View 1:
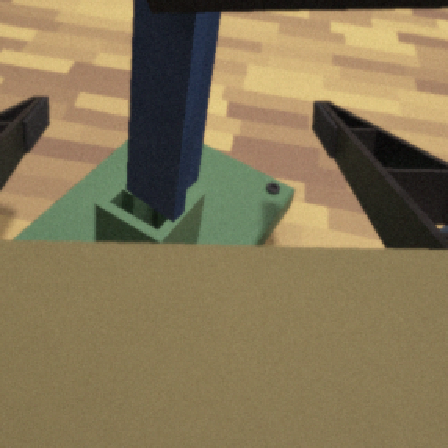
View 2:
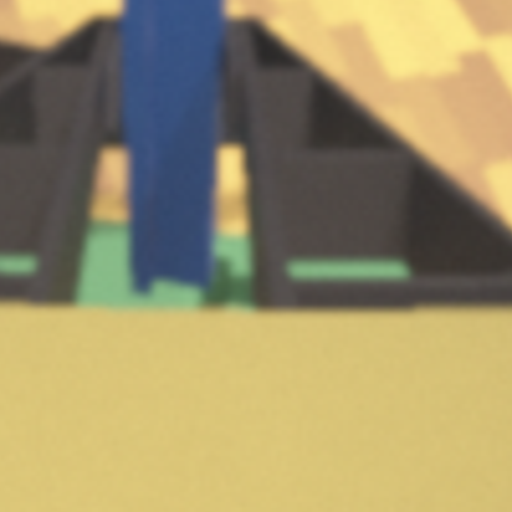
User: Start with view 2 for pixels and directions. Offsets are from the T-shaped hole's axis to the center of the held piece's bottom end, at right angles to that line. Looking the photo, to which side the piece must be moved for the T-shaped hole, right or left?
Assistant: Right
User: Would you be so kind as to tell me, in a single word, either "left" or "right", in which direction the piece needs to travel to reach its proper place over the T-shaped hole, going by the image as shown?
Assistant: right
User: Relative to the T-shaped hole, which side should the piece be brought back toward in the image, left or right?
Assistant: Right
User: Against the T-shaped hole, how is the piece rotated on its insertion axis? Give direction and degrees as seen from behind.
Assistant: Clockwise 6°
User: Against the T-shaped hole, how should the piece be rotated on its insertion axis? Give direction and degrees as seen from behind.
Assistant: Anticlockwise 6°
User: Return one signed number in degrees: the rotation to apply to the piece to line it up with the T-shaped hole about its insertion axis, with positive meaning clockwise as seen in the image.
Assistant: -6
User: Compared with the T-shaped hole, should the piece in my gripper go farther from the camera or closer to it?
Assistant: It should go farther from the camera.
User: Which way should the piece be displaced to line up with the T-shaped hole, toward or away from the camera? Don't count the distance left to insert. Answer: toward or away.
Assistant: away
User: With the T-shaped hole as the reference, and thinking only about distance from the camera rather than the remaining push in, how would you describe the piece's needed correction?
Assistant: Further from the camera
